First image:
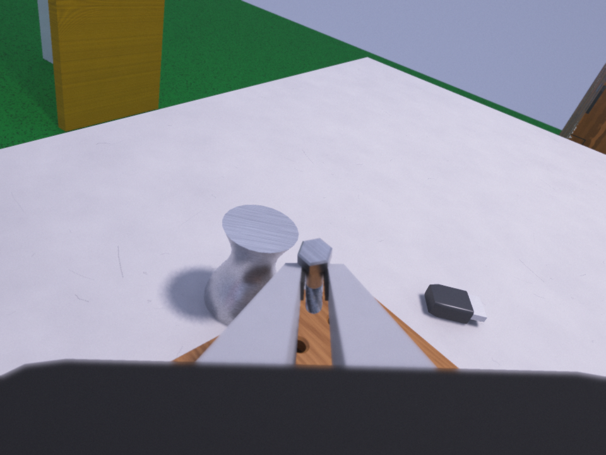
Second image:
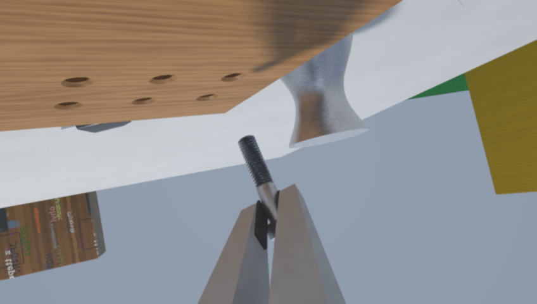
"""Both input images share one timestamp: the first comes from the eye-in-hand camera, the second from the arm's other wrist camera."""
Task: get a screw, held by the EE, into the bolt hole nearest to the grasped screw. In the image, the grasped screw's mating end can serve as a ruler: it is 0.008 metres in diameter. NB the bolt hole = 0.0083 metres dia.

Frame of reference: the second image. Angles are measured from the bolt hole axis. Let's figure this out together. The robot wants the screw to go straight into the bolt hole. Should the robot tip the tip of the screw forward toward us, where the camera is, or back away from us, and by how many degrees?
Forward toward us, 18 degrees.
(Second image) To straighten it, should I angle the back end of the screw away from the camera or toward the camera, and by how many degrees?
Away from the camera, 18 degrees
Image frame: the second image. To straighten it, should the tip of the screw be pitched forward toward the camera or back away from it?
The tip should be pitched forward toward the camera.
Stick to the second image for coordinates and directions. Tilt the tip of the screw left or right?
Right
